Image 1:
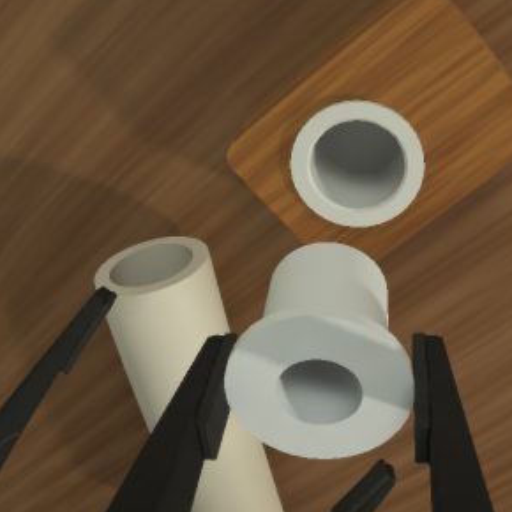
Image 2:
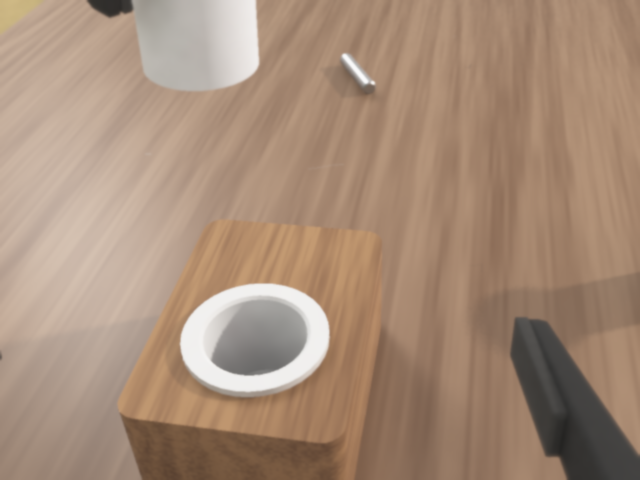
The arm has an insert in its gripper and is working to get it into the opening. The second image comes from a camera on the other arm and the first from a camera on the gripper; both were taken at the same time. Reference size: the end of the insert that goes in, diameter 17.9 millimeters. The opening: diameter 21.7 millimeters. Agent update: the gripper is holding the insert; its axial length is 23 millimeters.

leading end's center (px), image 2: [201, 63]
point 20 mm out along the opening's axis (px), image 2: [244, 259]
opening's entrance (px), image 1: [357, 166]
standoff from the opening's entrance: 59.5 mm
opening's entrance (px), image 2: [255, 333]
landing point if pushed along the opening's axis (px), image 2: [242, 330]
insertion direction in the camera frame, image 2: [0.04, 0.78, 0.63]

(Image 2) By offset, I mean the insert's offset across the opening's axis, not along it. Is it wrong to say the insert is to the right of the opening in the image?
Yes

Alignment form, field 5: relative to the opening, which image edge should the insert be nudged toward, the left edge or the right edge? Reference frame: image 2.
Right edge
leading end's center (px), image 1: [328, 293]

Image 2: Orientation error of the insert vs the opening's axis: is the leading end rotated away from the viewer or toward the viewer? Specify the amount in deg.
away, 1.4°
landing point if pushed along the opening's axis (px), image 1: [350, 156]

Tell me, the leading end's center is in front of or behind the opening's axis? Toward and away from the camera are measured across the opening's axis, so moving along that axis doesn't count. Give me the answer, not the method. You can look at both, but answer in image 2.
behind

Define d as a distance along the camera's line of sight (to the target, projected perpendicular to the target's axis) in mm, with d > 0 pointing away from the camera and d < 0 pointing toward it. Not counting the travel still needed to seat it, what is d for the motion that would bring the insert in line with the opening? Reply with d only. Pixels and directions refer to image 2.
-1.4

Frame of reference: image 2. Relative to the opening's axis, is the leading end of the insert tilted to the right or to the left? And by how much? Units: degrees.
left, 2.4°

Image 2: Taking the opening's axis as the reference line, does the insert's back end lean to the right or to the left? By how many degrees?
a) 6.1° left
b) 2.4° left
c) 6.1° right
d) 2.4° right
d
